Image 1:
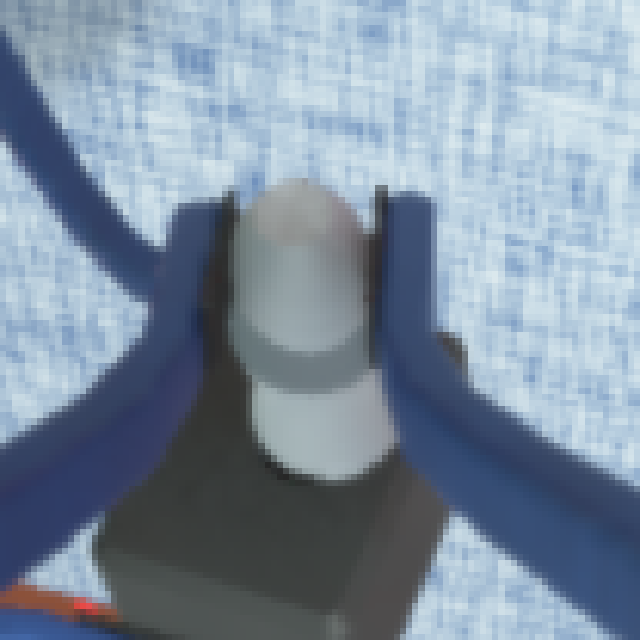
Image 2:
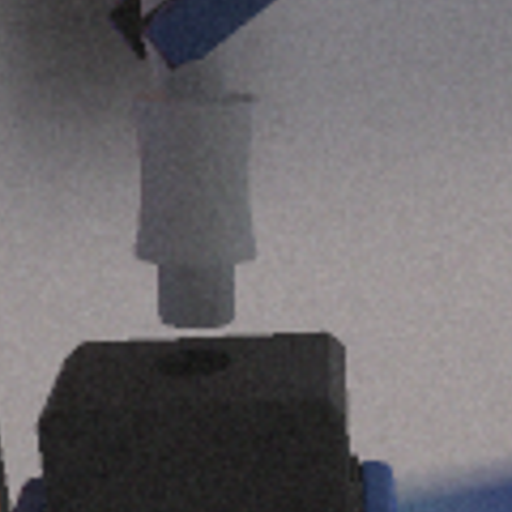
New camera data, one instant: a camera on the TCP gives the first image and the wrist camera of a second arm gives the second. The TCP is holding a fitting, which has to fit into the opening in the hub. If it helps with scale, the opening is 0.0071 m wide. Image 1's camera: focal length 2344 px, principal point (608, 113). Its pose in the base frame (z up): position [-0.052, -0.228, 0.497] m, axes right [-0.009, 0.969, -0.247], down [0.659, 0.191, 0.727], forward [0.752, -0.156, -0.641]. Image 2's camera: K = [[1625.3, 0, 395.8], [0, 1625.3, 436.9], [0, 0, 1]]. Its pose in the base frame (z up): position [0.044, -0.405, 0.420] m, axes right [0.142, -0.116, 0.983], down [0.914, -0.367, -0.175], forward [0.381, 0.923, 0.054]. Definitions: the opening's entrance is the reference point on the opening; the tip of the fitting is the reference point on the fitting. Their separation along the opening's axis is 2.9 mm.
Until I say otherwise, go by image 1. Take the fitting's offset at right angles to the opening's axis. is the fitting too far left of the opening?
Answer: no

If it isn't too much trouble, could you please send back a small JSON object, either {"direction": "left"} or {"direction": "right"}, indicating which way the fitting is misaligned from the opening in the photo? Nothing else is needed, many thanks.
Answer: {"direction": "right"}

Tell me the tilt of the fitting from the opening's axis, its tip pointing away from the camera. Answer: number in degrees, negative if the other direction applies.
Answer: 5

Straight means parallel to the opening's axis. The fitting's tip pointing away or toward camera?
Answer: away

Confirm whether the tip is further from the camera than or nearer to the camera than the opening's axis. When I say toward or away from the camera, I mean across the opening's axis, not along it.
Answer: Nearer

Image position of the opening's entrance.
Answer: (307, 436)

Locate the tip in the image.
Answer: (337, 436)

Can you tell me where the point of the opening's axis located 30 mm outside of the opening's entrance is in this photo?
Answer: (247, 209)

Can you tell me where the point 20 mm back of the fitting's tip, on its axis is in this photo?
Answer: (312, 312)

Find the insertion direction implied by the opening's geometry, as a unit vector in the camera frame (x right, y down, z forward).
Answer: [0.02, 0.57, 0.82]

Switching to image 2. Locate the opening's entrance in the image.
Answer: (189, 362)

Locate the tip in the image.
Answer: (196, 320)

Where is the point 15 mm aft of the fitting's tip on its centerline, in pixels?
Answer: (194, 148)

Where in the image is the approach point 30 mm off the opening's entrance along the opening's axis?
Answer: (159, 6)

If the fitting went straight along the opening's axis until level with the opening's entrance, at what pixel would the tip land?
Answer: (199, 351)

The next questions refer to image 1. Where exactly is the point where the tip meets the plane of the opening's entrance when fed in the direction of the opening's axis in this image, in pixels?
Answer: (342, 455)
